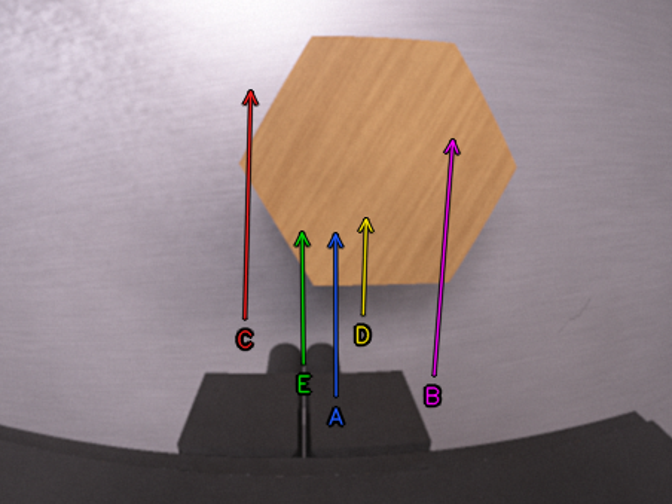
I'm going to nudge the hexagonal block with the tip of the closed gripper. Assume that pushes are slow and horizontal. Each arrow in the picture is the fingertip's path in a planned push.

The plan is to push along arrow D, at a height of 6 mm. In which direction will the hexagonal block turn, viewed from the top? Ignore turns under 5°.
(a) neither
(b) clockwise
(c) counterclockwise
a
